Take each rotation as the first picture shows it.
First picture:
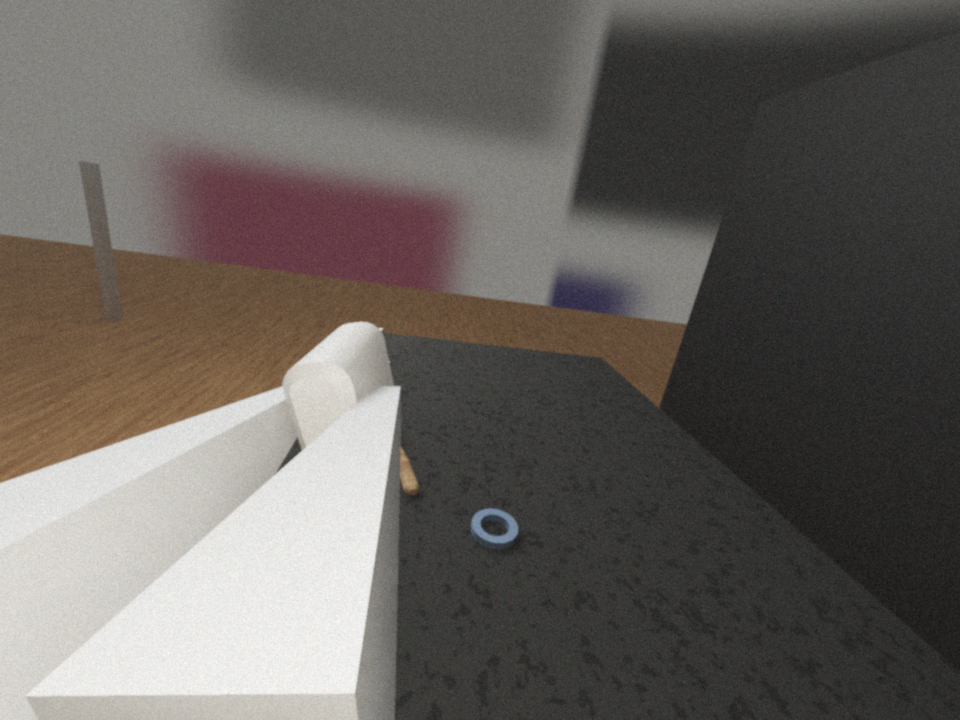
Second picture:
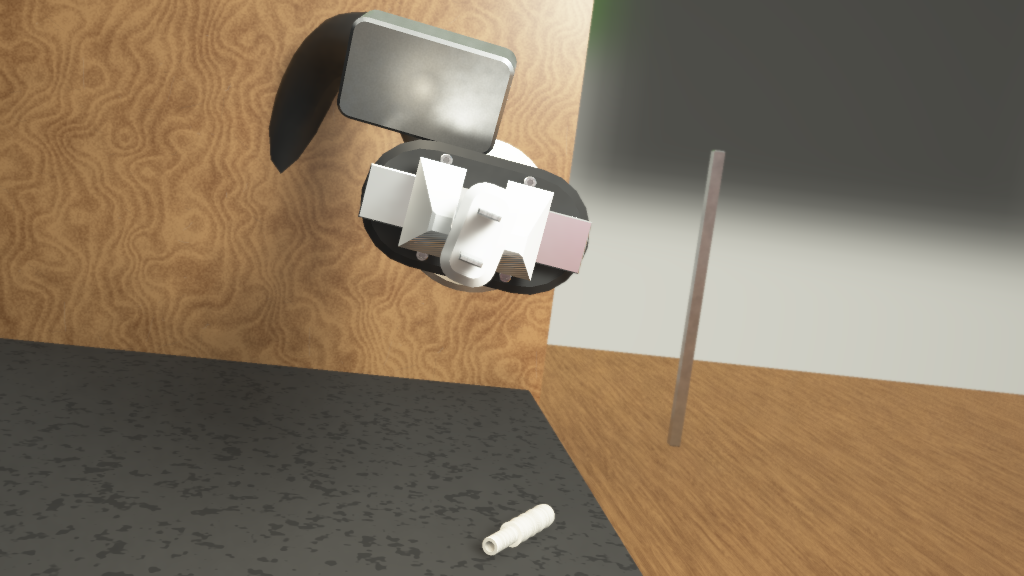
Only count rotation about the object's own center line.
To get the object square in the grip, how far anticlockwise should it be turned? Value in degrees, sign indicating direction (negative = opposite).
-7
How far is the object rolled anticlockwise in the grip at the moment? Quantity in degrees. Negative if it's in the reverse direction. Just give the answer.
7
